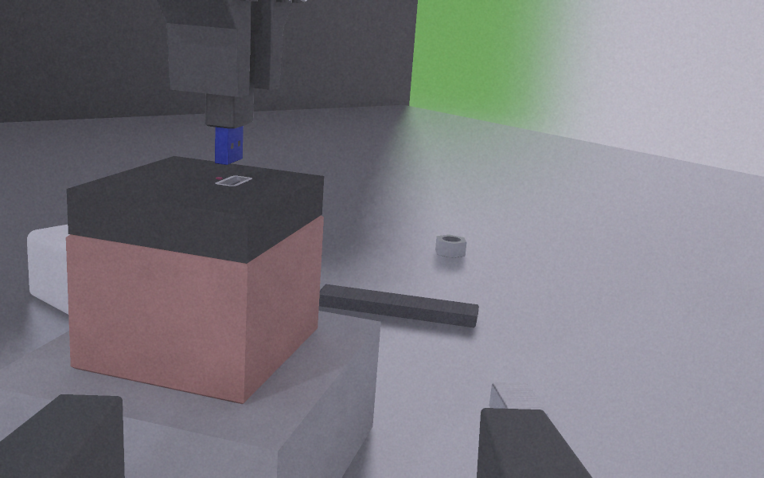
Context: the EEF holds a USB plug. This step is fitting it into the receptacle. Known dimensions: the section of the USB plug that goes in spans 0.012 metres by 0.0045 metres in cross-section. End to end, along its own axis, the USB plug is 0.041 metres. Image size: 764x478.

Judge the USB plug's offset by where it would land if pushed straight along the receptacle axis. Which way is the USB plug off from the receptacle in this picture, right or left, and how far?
Left, 1.8 mm
